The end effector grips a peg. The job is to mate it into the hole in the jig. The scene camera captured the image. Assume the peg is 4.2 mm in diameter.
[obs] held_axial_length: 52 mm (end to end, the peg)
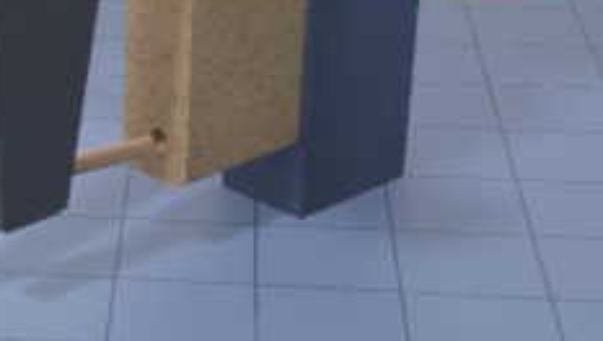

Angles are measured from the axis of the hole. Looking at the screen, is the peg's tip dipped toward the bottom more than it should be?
Yes

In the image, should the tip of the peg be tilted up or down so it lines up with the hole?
up

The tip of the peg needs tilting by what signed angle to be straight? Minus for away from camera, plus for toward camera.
-10°

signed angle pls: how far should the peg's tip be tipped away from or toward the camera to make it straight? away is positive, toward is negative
+10°
